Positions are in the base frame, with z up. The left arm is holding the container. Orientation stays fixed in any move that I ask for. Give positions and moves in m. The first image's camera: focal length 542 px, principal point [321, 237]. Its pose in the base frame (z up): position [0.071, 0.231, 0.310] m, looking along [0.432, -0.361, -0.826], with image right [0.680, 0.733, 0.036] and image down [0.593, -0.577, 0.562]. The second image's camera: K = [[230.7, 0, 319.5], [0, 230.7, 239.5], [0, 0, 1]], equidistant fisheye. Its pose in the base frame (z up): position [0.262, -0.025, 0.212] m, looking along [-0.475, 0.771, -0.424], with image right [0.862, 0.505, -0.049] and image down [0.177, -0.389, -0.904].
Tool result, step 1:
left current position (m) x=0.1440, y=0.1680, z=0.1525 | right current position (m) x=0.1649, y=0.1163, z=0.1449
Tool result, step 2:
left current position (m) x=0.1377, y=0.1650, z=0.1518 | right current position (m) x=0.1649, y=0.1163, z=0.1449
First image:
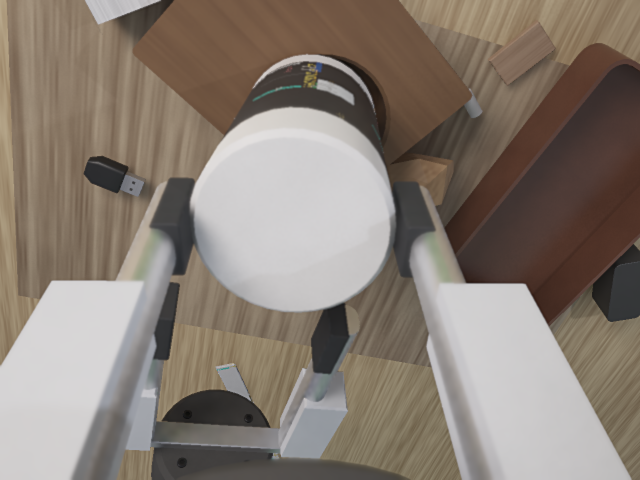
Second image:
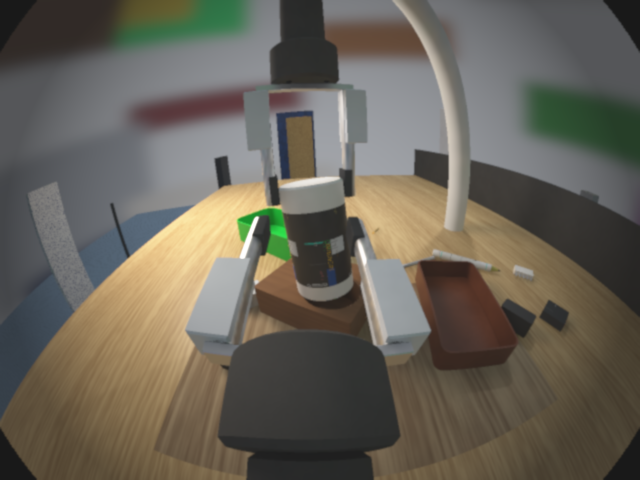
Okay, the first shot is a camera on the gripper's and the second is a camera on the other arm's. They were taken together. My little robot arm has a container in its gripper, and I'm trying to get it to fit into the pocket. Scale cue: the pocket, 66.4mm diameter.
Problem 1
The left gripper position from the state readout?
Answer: x=0.1377, y=0.1650, z=0.1518

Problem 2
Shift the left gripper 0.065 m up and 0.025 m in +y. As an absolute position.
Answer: x=0.1377, y=0.1900, z=0.2168
